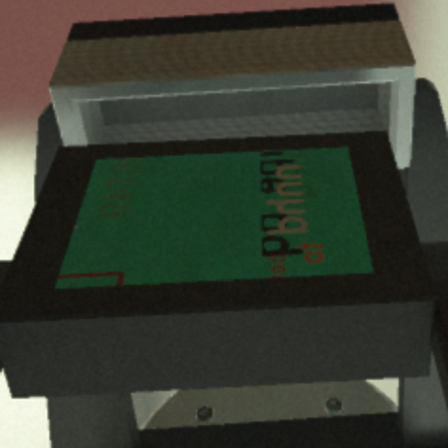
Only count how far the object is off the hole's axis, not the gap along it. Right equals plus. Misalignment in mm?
-2 mm
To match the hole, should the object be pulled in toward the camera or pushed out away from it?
Pulled in
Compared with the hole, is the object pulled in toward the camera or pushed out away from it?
Pushed out
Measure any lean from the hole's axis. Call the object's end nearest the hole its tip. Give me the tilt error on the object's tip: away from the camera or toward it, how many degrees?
Away from the camera, 4.9°
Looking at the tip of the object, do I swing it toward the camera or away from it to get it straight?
Toward
